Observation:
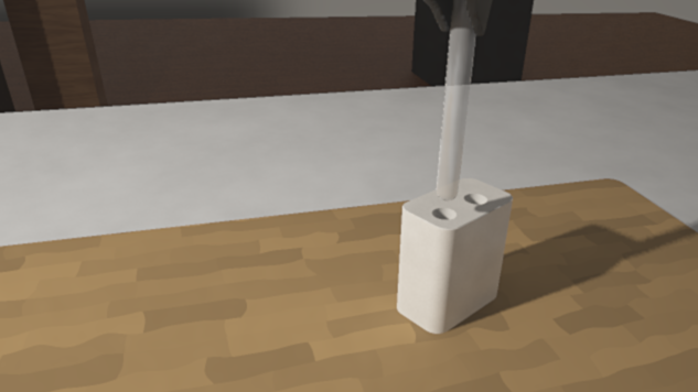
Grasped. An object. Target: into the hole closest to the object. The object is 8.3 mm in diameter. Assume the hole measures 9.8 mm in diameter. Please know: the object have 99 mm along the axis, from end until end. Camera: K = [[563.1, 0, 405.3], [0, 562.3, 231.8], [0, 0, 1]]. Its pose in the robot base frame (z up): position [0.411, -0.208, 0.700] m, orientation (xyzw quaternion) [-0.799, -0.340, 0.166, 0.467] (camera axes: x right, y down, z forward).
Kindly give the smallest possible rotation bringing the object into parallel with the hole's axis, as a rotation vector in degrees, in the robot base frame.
[0, 0, 0]

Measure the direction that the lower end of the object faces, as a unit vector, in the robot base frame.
[0.00, 0.00, -1.00]

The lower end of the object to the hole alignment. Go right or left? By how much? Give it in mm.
Left, 0.3 mm

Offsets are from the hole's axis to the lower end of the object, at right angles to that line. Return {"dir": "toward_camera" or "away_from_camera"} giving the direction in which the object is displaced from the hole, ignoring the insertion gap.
{"dir": "toward_camera"}

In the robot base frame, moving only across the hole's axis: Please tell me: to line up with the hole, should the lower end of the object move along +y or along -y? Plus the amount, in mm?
+y, 2.9 mm

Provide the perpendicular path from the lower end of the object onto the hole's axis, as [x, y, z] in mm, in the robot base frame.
[-2.6, 2.9, 0.0]
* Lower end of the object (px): (446, 199)
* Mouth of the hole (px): (444, 213)
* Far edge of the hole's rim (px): (444, 207)
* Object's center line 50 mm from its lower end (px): (459, 66)
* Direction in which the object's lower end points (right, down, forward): [-0.05, 0.86, 0.51]
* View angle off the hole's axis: 62°
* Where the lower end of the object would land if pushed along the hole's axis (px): (444, 218)
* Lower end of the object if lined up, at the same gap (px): (446, 194)
